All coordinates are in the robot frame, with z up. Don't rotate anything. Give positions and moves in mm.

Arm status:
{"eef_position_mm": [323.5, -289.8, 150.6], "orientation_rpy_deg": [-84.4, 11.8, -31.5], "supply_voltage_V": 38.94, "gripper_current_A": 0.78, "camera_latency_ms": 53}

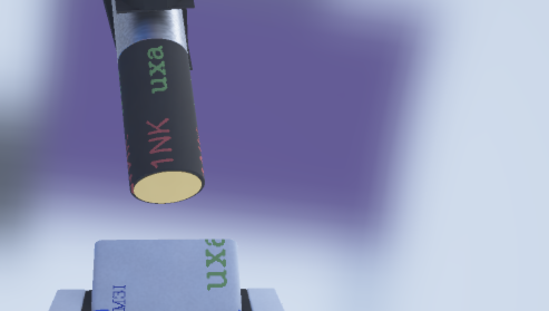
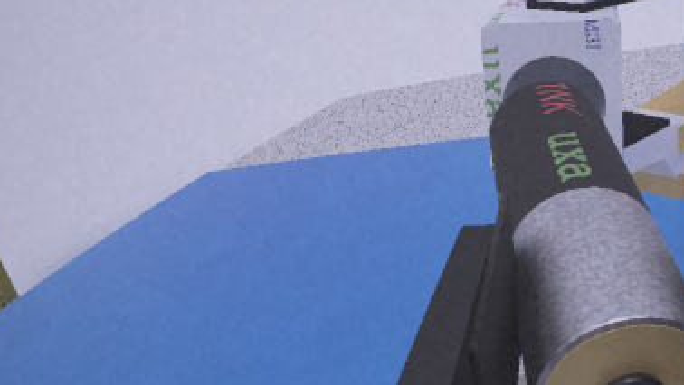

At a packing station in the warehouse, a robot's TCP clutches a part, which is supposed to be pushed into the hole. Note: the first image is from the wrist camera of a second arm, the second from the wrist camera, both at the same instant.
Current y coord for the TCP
-289.8
